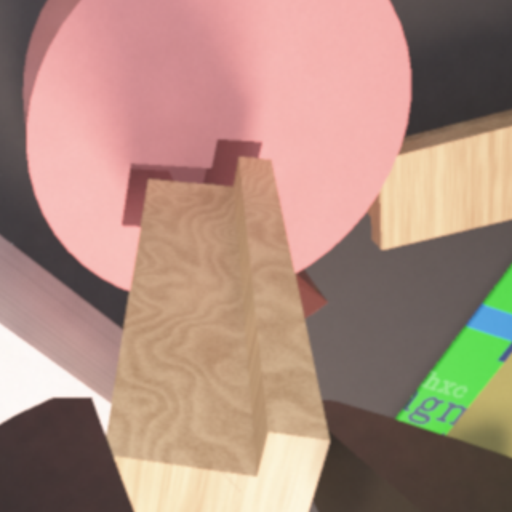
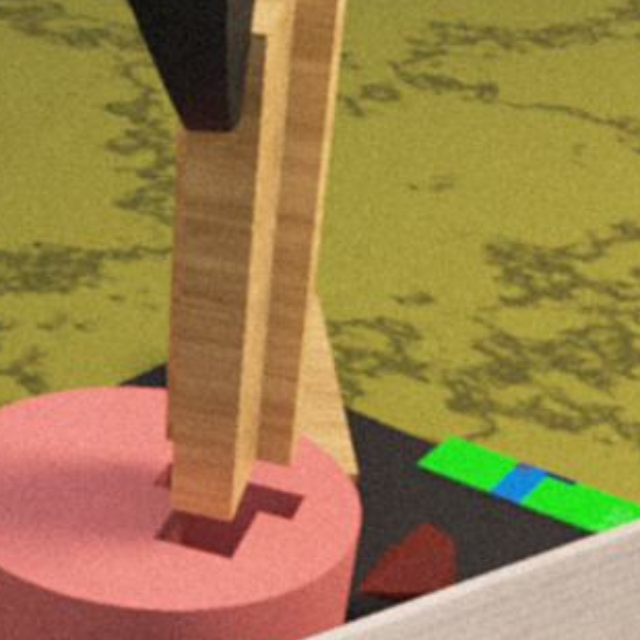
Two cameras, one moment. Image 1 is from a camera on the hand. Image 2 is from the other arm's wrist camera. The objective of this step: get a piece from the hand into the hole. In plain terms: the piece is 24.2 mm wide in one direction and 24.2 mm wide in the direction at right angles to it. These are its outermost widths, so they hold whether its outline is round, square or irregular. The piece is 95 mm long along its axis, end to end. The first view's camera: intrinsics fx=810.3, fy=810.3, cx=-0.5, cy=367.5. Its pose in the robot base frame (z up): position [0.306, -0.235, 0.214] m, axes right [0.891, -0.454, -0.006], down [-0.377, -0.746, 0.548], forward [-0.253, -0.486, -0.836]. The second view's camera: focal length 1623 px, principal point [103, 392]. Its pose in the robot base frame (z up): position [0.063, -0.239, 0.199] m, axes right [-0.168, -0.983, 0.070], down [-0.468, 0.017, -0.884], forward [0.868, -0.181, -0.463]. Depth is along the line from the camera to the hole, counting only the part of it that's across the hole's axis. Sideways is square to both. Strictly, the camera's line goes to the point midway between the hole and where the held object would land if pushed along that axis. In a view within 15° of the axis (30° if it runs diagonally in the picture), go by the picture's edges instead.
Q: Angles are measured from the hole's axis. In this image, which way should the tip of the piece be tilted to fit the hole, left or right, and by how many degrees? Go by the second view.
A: Left, 2 degrees

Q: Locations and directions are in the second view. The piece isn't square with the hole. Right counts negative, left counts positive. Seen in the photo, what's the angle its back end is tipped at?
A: 2°

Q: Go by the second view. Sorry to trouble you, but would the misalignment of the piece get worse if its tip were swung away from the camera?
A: Yes

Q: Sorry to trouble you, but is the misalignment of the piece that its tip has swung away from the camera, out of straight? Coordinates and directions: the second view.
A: Yes

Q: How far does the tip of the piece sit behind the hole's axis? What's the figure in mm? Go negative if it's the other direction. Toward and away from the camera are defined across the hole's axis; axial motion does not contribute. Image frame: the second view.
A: 1.8

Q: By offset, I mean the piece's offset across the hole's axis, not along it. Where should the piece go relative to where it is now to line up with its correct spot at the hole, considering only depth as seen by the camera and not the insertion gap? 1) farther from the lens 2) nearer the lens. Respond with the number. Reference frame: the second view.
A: 2

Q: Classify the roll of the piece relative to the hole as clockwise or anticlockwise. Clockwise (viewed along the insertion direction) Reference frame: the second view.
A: Anticlockwise
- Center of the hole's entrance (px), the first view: [187, 198]
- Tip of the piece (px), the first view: [202, 209]
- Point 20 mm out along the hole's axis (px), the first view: [205, 235]
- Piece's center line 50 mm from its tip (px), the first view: [201, 323]
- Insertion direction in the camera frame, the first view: [0.01, -0.55, 0.84]
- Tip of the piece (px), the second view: [218, 472]
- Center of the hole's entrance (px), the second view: [215, 512]
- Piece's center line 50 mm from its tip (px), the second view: [233, 245]
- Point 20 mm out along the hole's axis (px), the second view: [226, 418]
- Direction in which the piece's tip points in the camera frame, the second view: [-0.01, 0.78, 0.63]
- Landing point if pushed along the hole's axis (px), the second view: [214, 507]
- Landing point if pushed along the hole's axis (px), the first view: [195, 196]
